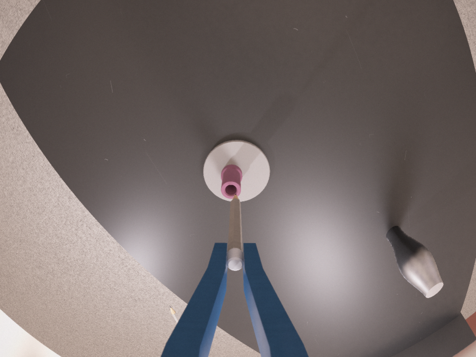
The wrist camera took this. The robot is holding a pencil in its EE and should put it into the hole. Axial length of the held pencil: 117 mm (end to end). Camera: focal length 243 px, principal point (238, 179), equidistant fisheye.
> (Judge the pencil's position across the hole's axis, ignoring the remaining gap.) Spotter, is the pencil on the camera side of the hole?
No
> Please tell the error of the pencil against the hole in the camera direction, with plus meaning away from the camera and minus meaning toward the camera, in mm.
+3 mm
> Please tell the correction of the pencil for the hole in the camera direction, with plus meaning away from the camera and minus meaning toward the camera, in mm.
-3 mm
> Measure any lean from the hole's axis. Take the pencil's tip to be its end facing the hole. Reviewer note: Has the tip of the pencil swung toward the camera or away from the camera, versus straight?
The tip has swung 8.5° away from the camera.
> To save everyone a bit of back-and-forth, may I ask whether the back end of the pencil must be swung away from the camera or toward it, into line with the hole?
Away
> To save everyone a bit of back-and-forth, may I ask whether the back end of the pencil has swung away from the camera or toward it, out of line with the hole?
Toward
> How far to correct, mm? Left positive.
5 mm
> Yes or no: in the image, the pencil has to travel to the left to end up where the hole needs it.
Yes
